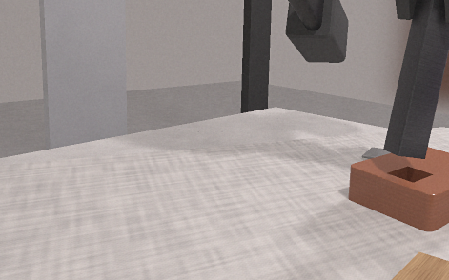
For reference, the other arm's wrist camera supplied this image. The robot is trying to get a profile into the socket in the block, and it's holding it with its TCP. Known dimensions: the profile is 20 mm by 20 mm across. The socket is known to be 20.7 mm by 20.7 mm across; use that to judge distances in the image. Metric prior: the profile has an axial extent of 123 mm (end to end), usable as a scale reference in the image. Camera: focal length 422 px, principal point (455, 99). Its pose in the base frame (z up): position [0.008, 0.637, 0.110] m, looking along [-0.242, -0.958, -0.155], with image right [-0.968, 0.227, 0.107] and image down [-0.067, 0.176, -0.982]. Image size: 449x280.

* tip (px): (404, 154)
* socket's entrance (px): (410, 173)
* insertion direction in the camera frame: [-0.11, 0.98, 0.15]
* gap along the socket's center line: 11.7 mm
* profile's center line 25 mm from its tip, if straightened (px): (407, 114)
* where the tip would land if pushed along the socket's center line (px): (402, 172)

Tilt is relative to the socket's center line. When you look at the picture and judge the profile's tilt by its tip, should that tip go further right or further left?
The tip should go further right.

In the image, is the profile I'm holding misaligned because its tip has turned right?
No

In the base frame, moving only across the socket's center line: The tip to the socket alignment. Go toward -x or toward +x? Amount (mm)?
4.6 mm -x

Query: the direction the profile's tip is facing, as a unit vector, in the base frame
[0.15, 0.15, -0.98]

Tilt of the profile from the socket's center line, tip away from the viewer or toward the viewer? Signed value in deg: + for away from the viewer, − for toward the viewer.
-9.7

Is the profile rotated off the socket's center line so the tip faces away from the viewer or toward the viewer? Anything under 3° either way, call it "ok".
toward

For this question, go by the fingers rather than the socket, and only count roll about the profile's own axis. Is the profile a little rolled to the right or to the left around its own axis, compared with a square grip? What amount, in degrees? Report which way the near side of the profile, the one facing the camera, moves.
28.6° left

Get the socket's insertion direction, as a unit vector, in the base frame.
[0.00, 0.00, -1.00]

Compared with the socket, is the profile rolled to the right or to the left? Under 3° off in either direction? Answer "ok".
left

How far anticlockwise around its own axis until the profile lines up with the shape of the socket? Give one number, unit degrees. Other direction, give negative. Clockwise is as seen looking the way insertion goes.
22.9

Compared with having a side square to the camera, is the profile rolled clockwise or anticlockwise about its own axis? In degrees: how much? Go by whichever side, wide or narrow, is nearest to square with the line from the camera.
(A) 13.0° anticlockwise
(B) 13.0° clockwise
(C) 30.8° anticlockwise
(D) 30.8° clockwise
C

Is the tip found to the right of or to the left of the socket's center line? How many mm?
4.9 mm left

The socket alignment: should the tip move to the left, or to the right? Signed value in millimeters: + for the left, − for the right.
-4.9
